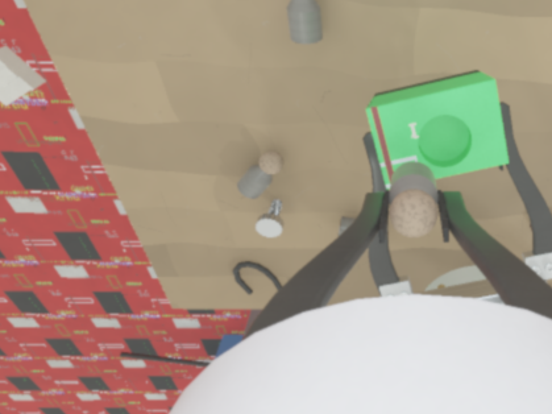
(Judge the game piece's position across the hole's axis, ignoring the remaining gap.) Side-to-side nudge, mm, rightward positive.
16 mm
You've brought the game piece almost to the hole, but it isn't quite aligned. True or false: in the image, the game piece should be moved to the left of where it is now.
False
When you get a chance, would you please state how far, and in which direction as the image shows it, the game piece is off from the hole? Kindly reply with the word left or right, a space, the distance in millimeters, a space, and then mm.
left 16 mm
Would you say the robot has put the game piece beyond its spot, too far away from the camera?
Yes
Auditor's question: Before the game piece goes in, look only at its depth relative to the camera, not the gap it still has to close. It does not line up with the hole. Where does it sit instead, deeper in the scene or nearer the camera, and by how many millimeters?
Deeper in the scene, 12 mm
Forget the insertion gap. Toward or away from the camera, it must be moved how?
Toward the camera
